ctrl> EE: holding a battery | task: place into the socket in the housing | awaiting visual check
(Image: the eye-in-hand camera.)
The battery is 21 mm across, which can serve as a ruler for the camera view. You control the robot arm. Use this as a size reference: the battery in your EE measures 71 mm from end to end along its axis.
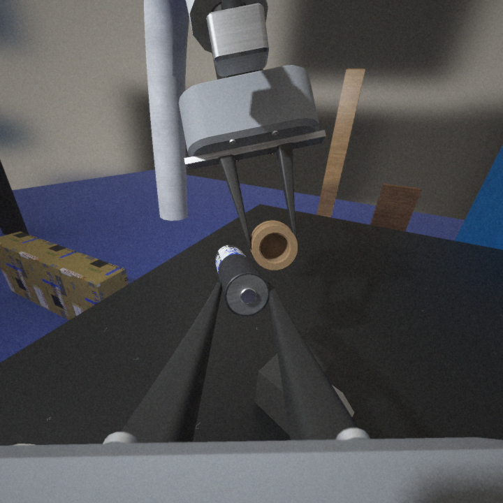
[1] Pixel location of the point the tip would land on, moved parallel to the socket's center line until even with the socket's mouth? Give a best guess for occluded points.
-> [230, 255]
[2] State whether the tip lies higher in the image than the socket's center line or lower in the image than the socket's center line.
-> lower
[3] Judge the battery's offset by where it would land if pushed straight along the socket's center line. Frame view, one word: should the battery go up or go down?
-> up
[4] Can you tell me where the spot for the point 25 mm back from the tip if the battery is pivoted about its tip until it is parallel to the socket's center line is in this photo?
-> [226, 268]
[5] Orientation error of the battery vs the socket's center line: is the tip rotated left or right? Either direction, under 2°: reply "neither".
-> left
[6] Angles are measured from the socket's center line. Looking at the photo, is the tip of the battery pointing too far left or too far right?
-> It's pointing too far left.
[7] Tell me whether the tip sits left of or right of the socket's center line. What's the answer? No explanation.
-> left
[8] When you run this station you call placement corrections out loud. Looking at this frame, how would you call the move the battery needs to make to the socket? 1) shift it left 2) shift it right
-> 2
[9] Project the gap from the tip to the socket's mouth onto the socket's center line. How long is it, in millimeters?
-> Unclear when looking along the axis: roughly 3 to 22 mm. A side view would settle it.
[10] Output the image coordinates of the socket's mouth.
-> [275, 248]
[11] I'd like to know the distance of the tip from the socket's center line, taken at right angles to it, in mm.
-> 34.9
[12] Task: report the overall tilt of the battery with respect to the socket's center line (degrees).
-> 10.9
